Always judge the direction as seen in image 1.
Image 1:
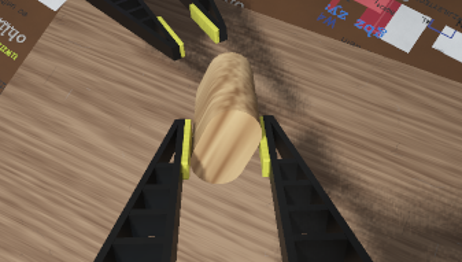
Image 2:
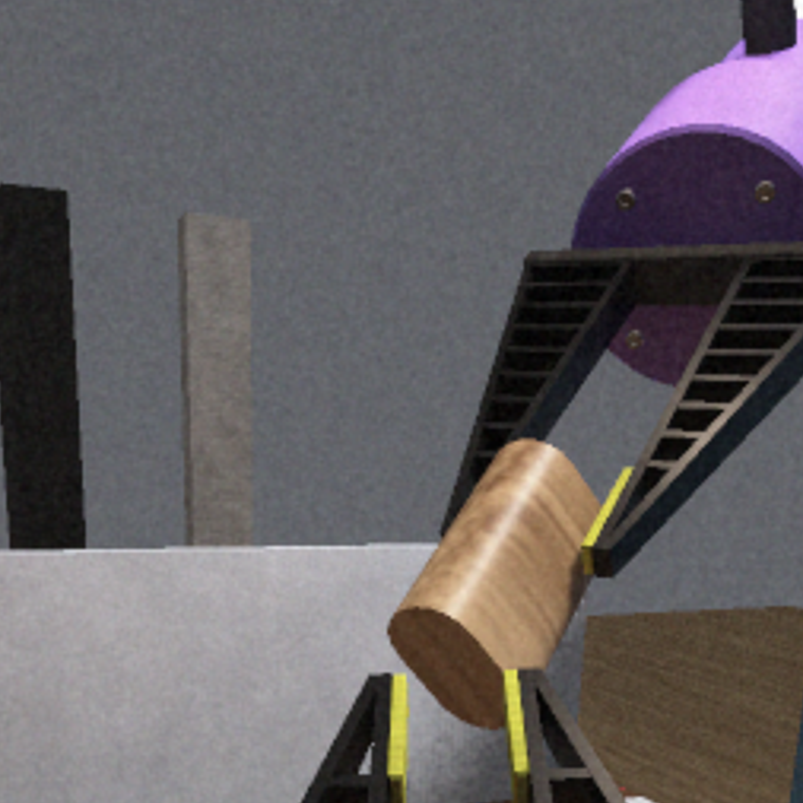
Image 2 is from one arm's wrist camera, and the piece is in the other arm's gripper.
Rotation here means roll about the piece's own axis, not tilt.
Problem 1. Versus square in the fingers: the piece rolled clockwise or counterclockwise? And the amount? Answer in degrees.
Clockwise, 27.6 deg
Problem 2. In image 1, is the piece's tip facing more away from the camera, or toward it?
Away
